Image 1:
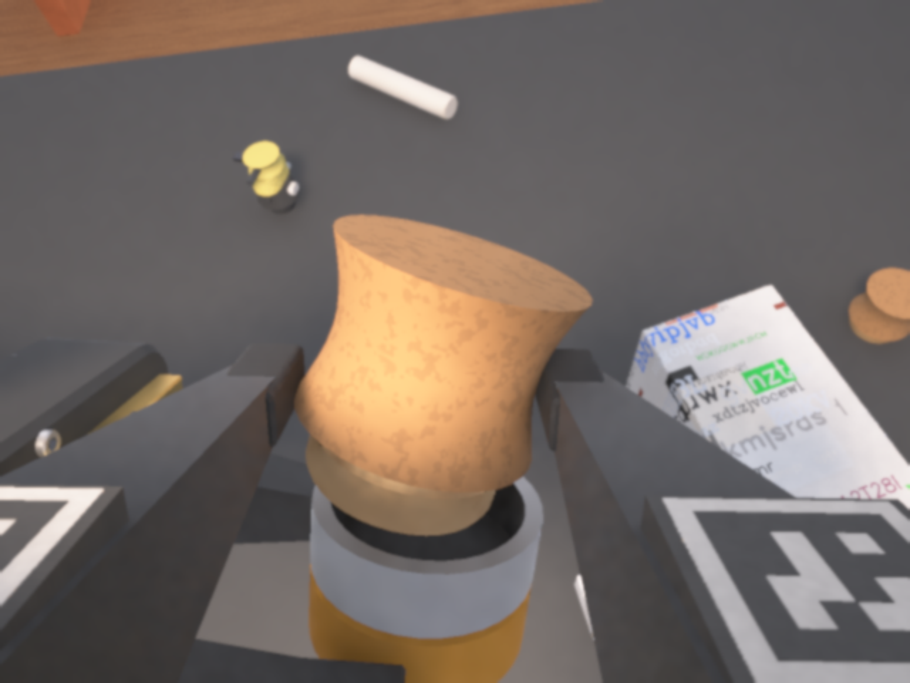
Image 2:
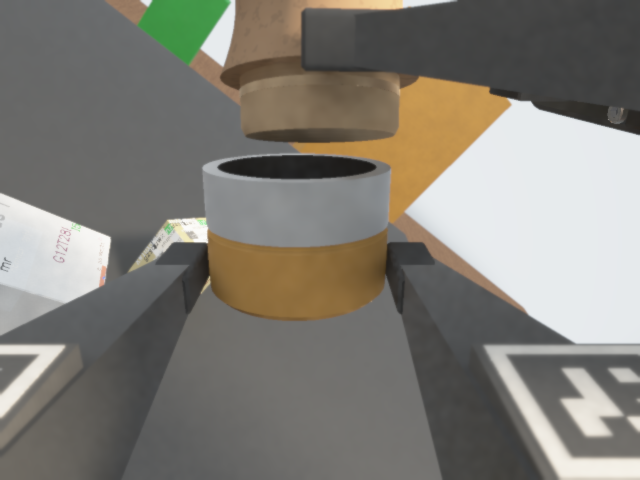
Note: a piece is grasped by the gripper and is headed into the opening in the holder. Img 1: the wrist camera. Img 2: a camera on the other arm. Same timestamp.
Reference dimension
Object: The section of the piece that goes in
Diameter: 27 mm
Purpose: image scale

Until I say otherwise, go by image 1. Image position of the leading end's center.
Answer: (398, 476)
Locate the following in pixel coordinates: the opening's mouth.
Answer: (428, 497)
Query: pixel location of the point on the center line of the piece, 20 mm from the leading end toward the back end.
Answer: (437, 349)
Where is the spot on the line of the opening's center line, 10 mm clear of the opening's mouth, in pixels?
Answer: (434, 438)
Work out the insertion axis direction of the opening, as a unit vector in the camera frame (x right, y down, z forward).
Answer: [-0.10, 0.93, 0.34]
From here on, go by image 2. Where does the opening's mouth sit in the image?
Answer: (297, 165)
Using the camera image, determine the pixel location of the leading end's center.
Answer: (320, 136)
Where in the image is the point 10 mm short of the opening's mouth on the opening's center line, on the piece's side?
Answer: (297, 109)
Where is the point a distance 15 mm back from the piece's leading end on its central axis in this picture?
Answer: (319, 46)
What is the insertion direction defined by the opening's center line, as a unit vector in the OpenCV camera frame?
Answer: [-0.01, 0.95, 0.30]
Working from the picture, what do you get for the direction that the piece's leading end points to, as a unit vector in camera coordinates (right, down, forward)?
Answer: [0.01, 0.99, 0.12]
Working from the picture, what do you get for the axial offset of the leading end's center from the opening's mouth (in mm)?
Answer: 5.6
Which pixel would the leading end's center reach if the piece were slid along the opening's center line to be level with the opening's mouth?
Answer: (319, 169)
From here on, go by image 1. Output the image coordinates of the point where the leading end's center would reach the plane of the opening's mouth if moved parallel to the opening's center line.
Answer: (396, 509)
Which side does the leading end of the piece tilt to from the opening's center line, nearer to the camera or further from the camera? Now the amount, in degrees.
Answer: 0°
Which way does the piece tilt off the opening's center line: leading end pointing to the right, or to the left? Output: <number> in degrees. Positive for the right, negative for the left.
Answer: -11
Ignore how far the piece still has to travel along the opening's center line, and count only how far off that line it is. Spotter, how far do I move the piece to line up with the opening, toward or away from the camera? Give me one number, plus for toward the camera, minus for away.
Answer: -3.9 mm
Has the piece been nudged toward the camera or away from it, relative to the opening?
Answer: Toward it
